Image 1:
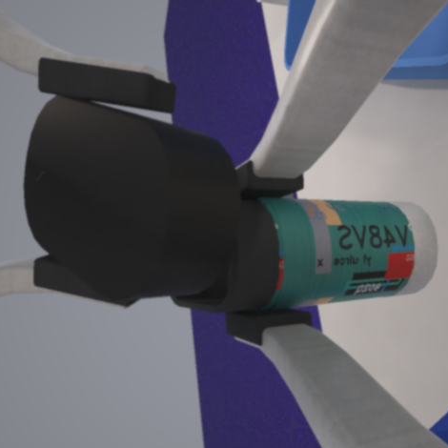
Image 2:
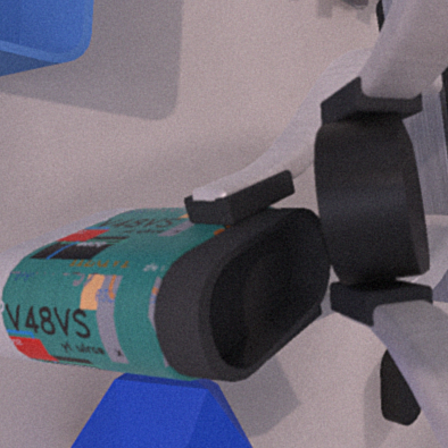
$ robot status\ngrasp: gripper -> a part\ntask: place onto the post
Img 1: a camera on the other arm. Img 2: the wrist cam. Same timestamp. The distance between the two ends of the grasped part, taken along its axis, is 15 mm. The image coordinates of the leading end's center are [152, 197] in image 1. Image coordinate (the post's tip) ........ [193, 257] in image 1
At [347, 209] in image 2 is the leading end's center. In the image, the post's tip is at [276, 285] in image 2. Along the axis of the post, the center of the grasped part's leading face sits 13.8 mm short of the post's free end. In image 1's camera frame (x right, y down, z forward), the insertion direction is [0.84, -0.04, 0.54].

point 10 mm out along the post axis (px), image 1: [154, 259]
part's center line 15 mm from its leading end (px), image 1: [83, 190]
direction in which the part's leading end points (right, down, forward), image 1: [0.63, 0.00, 0.77]
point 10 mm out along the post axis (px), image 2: [316, 287]
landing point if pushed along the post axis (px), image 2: [294, 210]
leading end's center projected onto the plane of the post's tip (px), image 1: [211, 199]
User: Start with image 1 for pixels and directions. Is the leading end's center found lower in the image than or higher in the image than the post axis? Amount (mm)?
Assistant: higher, 13.8 mm
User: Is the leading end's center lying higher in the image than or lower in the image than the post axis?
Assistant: higher
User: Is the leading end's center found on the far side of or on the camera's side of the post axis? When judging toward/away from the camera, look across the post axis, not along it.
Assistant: camera's side
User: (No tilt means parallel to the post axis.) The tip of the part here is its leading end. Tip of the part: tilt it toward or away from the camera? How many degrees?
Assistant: Toward, 17.9°
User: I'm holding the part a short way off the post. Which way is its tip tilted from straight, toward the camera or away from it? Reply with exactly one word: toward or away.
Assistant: away
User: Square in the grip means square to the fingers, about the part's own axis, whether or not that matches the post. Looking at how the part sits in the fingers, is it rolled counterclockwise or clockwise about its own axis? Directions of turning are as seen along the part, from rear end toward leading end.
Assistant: clockwise
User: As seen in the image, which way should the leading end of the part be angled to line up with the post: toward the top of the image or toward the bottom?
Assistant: top
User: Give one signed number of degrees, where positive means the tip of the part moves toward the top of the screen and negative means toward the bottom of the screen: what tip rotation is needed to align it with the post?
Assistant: 2.7
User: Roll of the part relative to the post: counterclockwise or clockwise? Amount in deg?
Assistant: clockwise, 22.2 degrees
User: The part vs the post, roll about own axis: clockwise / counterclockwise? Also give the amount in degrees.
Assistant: clockwise, 22.2 degrees
